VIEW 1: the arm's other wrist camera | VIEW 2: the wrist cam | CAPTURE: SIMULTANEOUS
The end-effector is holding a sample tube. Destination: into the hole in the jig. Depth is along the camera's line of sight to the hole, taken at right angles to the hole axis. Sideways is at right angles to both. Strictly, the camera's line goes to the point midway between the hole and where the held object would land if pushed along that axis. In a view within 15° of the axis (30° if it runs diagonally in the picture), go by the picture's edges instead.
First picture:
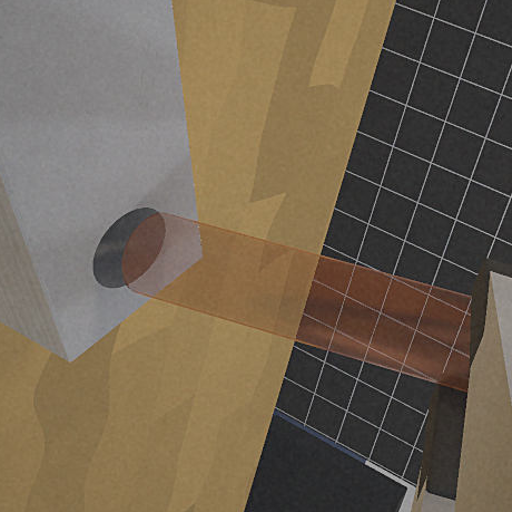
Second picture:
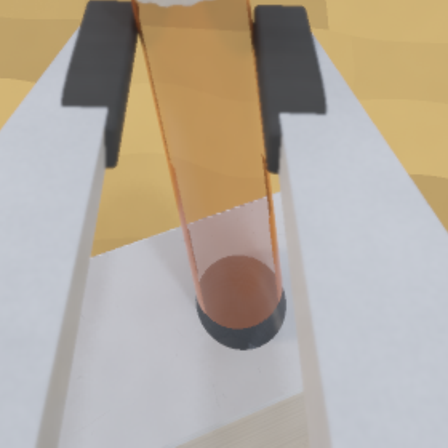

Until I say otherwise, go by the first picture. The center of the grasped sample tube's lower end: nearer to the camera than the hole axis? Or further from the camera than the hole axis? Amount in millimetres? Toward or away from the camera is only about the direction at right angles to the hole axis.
further, 1 mm
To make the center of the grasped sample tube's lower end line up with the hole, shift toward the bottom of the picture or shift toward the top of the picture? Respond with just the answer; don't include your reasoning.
down
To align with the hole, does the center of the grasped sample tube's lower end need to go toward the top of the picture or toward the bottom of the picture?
down
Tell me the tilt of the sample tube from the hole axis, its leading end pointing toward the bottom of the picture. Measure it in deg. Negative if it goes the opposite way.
10
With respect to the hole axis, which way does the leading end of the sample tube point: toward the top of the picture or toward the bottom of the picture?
down
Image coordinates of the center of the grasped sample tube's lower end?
[150, 252]
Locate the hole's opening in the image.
[131, 248]
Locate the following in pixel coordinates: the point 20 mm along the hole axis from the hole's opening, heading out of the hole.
[200, 283]
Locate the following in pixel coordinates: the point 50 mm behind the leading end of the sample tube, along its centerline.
[347, 308]
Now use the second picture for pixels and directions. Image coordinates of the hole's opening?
[240, 300]
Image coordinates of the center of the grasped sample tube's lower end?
[239, 286]
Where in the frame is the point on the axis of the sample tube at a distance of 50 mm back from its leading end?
[214, 137]
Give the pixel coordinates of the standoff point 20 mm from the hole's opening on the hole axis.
[245, 256]
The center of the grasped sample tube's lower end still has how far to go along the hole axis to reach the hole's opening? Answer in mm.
4 mm
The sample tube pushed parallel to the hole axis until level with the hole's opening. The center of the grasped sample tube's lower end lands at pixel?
[238, 295]
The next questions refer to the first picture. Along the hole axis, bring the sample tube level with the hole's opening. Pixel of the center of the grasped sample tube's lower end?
[135, 244]
